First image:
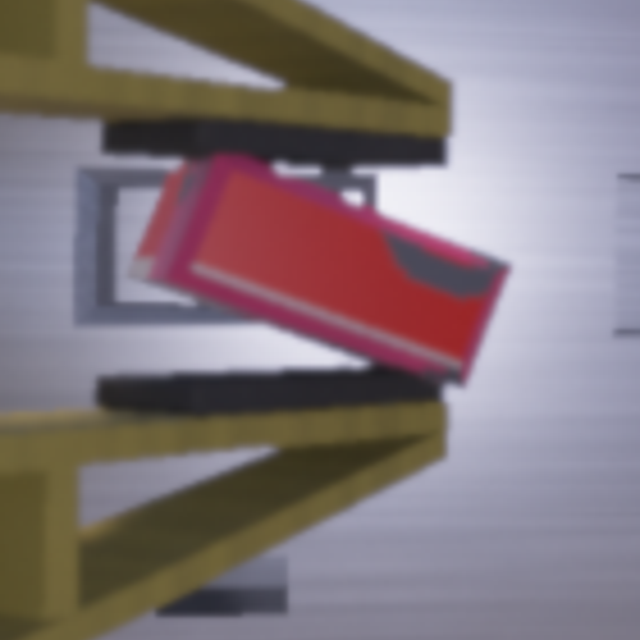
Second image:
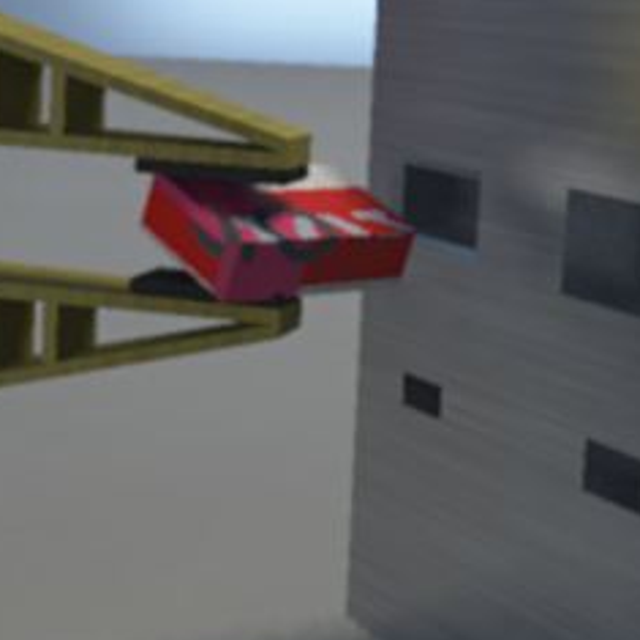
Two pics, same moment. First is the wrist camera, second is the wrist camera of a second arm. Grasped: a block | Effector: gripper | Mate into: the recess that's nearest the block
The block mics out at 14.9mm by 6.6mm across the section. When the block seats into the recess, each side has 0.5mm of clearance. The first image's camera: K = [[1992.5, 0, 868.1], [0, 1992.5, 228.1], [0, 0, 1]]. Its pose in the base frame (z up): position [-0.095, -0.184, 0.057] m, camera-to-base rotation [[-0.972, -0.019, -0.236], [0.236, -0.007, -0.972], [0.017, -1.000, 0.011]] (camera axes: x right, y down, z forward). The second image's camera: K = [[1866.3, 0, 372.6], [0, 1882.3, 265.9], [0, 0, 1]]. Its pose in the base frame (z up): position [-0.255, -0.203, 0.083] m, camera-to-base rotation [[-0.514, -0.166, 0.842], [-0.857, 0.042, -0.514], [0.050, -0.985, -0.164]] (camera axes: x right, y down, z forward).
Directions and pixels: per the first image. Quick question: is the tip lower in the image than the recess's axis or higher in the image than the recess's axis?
Lower
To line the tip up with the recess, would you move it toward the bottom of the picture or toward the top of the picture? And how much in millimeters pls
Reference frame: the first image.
1 mm up
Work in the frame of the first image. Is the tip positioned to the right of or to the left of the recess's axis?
Right
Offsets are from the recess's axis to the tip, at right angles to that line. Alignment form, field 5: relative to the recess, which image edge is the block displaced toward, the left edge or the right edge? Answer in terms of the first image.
Right edge
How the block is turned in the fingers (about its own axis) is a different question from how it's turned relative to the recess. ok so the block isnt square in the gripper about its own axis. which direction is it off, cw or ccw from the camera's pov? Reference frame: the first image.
cw
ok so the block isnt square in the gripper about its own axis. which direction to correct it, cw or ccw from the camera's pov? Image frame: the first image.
ccw
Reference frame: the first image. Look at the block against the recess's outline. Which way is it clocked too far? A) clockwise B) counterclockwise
A
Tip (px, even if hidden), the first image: [272, 269]
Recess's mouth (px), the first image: [228, 248]
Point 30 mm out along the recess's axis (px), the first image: [181, 250]
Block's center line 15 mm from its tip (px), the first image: [315, 270]
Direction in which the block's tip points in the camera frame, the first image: [-0.42, 0.02, 0.91]
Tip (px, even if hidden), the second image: [369, 224]
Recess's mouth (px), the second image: [432, 206]
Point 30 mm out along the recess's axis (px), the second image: [183, 213]
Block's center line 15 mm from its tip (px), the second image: [258, 230]
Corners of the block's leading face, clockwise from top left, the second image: [339, 174], [415, 233], [401, 275], [326, 214]
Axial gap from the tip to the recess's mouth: 10 mm
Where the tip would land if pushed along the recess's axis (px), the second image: [447, 221]
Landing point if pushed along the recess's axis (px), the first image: [281, 267]
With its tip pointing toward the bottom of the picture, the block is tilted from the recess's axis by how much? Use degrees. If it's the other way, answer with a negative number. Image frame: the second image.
-1
